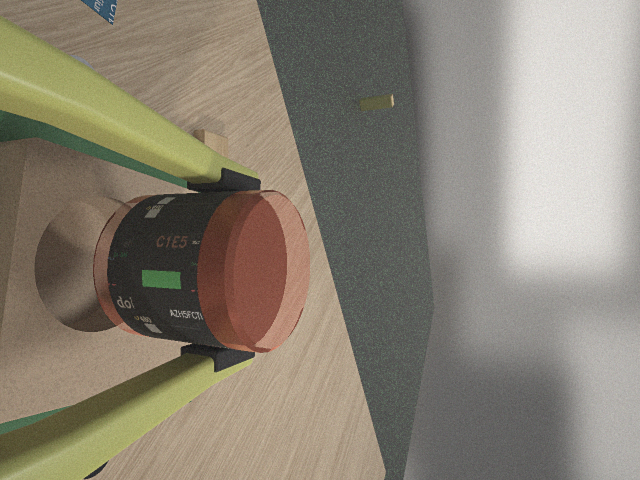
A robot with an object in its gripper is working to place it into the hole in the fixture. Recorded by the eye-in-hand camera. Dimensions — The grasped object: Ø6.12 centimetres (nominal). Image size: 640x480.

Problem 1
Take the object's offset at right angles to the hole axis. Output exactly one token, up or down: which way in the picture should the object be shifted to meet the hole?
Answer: down
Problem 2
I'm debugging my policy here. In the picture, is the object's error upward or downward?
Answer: Upward
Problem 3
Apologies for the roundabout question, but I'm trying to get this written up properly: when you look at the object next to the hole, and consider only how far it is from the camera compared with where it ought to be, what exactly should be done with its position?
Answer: Move it farther from the camera
